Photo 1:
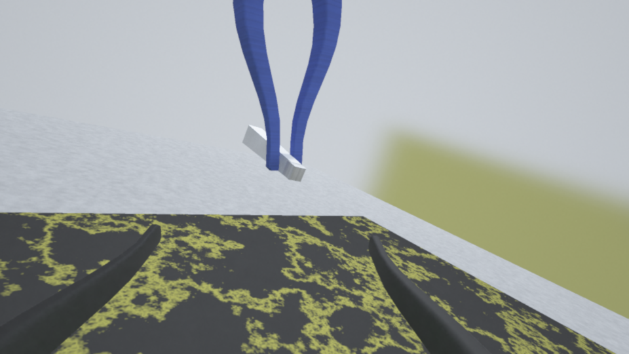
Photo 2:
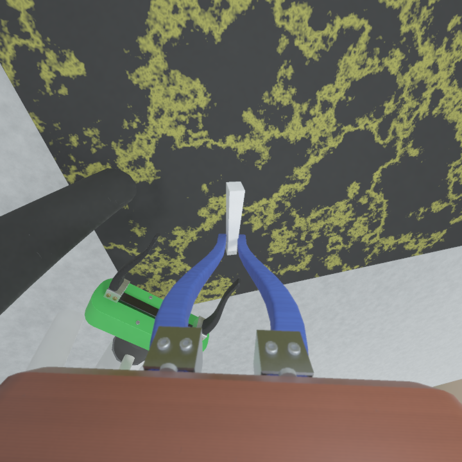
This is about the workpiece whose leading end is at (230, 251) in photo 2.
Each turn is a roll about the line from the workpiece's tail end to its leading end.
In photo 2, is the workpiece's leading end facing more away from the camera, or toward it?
Away
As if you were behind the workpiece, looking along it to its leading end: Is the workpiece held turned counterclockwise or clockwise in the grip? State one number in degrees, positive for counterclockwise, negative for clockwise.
+12
